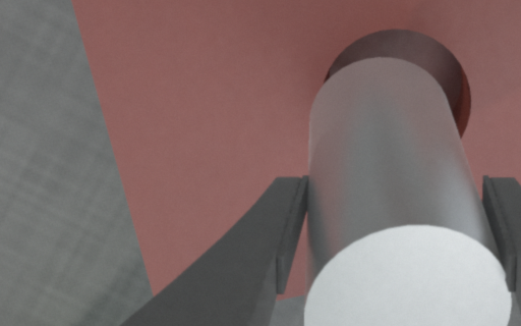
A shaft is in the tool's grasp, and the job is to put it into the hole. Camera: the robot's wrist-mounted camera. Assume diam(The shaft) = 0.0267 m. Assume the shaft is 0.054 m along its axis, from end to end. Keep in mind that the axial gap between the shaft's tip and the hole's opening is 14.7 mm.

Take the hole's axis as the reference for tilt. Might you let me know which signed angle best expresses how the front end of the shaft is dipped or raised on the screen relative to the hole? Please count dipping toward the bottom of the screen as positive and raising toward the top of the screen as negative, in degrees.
-12°
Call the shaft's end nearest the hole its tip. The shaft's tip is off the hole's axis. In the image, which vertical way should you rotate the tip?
Down
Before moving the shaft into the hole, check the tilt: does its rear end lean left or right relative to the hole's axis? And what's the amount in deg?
5° right
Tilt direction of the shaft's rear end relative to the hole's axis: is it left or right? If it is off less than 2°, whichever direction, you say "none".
Right
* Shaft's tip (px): (380, 122)
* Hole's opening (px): (396, 103)
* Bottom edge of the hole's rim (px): (397, 175)
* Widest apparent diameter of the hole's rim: 151 px
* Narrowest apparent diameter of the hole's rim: 145 px
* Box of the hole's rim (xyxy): [320, 29, 471, 175]
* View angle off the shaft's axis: 27°
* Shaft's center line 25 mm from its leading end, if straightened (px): (378, 163)
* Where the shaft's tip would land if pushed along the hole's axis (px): (381, 103)
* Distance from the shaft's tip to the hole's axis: 3.1 mm
